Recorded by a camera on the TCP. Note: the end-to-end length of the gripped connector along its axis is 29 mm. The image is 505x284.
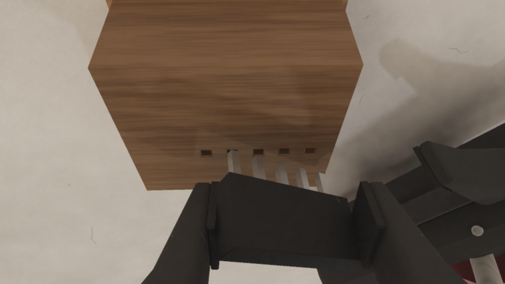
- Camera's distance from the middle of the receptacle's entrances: 10.6 cm
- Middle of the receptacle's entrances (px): (258, 152)
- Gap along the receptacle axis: 0.0044 m

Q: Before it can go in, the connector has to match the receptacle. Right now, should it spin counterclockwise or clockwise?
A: counterclockwise

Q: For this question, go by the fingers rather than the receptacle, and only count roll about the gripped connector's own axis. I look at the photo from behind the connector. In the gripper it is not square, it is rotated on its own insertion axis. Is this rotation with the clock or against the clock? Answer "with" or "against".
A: with

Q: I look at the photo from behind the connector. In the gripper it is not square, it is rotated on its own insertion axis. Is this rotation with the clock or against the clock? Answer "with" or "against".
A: with
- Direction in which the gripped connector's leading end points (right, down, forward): [-0.11, -0.80, 0.59]
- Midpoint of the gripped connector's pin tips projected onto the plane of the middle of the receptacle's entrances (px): (278, 152)

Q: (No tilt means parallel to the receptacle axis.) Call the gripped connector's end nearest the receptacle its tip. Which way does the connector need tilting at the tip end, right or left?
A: Right

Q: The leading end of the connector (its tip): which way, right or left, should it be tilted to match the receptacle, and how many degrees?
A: Right, 4°
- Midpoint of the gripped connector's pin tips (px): (279, 164)
